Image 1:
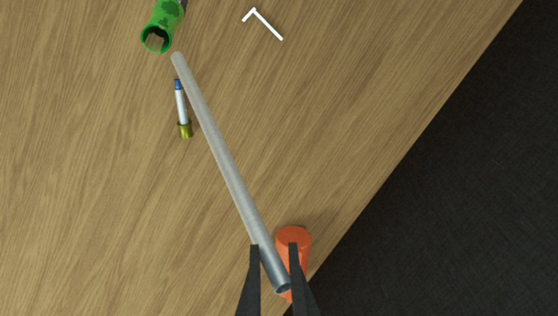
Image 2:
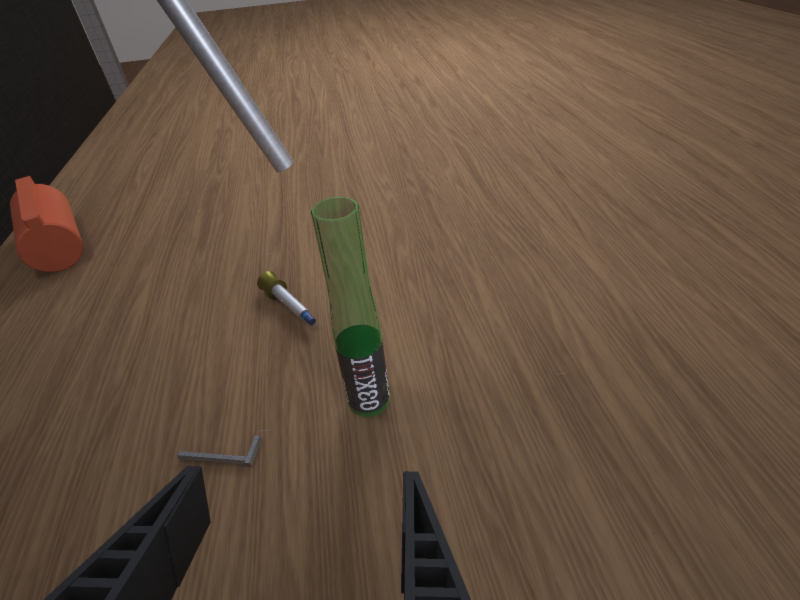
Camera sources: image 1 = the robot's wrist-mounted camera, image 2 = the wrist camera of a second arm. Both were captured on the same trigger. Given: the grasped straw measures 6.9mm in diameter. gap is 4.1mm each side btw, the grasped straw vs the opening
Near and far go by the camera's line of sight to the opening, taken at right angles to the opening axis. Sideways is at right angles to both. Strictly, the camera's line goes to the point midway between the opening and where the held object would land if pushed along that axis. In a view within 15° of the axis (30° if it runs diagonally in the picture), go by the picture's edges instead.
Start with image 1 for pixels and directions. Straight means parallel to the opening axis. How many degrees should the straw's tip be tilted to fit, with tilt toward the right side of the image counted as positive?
22°
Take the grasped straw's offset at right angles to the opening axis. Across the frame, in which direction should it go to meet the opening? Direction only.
left
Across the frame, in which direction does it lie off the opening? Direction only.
right
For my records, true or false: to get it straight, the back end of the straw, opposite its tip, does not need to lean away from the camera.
True
